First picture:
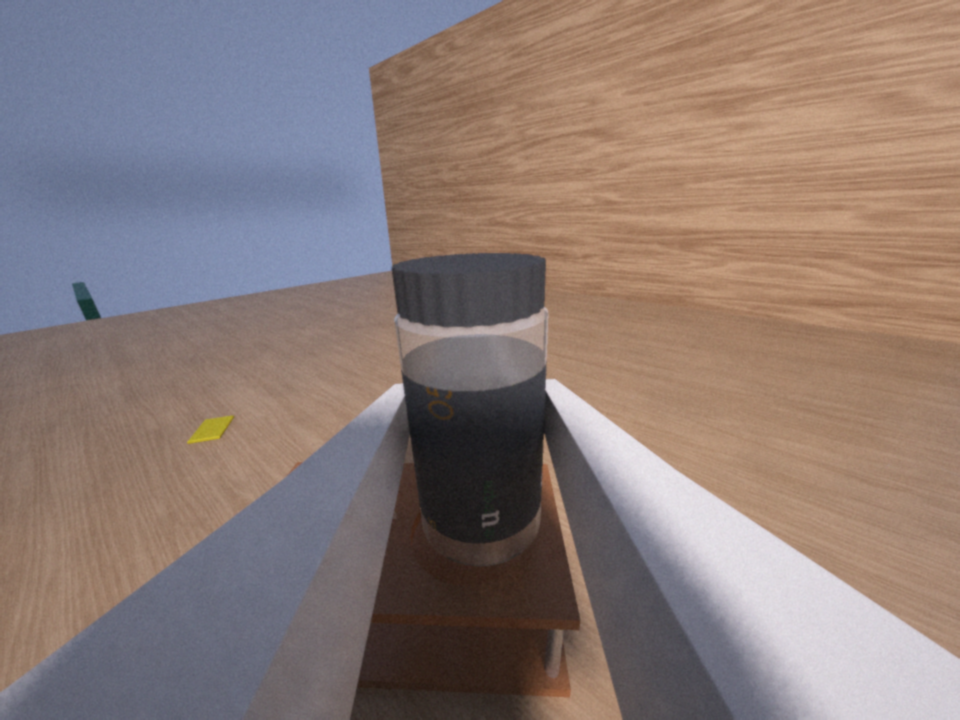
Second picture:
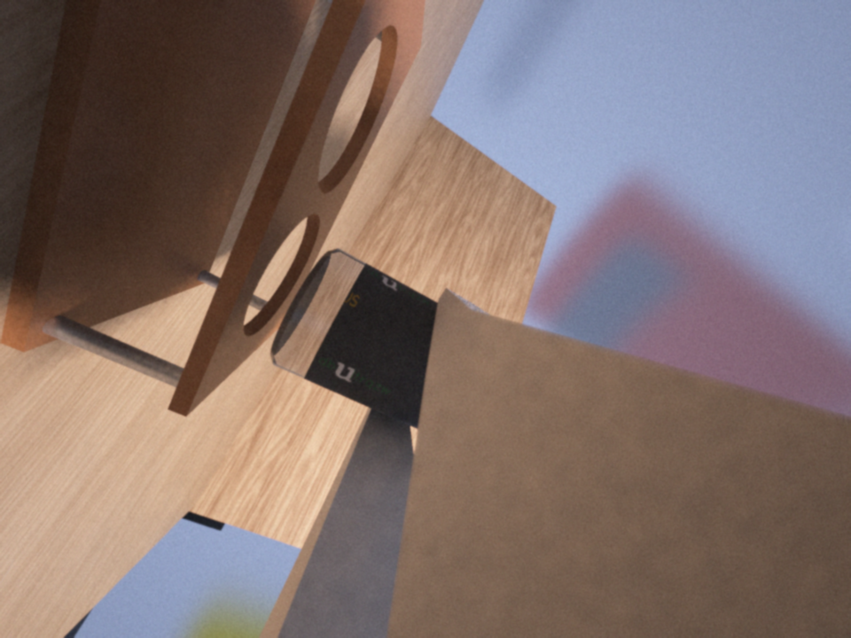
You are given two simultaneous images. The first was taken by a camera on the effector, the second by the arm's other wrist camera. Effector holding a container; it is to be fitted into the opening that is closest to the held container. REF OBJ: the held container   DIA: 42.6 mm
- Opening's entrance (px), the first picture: x=468, y=528
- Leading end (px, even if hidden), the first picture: x=481, y=515
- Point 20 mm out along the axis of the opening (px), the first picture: x=466, y=488
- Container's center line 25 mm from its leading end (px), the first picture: x=478, y=460
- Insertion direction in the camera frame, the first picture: [0.03, 0.92, 0.39]
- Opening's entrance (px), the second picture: x=285, y=275
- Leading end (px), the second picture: x=302, y=303
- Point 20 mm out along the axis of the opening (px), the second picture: x=342, y=305
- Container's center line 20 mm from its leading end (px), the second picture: x=358, y=330
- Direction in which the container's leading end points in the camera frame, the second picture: [-0.86, -0.46, -0.21]
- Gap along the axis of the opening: 9 mm
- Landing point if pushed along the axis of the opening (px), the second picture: x=277, y=289
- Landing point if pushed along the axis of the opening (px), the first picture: x=481, y=532

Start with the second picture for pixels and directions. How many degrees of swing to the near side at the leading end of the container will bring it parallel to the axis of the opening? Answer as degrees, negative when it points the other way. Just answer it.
+0.1

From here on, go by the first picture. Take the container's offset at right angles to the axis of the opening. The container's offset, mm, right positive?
5 mm
